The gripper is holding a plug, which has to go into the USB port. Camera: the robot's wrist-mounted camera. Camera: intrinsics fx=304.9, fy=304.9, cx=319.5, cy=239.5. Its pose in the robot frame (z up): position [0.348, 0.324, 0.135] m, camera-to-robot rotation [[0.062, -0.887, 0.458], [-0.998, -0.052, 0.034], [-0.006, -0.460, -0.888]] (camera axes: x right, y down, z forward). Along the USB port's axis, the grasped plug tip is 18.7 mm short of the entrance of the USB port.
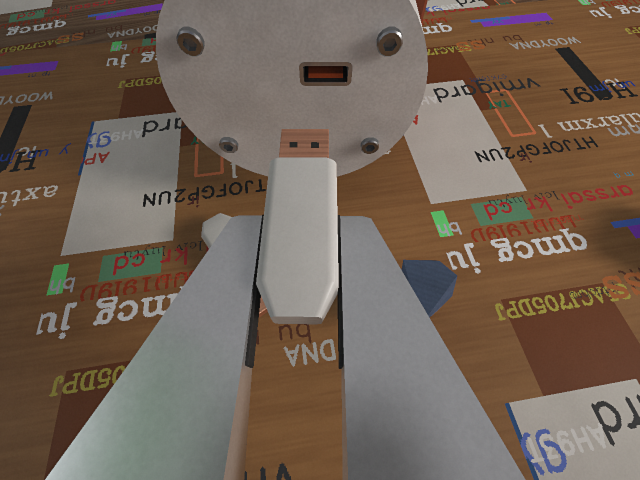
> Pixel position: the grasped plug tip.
[305, 135]
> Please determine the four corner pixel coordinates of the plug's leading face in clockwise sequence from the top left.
[281, 128], [328, 128], [328, 141], [283, 141]
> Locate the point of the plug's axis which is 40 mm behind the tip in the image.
[298, 281]
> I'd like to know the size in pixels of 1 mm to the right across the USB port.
3.6
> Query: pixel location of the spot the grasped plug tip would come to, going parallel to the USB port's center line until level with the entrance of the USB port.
[307, 87]
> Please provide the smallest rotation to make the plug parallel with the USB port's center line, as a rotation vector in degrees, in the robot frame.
[0, 0, 0]
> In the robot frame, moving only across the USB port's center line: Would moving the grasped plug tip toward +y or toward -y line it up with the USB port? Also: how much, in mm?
-y, 5.1 mm
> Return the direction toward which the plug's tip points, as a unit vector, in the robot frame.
[1.00, 0.05, 0.00]
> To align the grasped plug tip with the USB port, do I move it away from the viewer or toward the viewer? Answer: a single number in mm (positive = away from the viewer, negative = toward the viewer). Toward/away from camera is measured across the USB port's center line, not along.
-4.3
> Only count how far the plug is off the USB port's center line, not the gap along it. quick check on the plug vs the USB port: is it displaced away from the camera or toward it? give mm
away from the camera, 4.3 mm
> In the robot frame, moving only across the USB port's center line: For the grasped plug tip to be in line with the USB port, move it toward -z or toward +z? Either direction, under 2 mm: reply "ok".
+z
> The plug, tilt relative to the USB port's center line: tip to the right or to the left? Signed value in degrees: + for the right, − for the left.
0
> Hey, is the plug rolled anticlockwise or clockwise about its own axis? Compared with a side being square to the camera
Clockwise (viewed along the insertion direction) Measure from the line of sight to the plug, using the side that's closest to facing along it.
anticlockwise
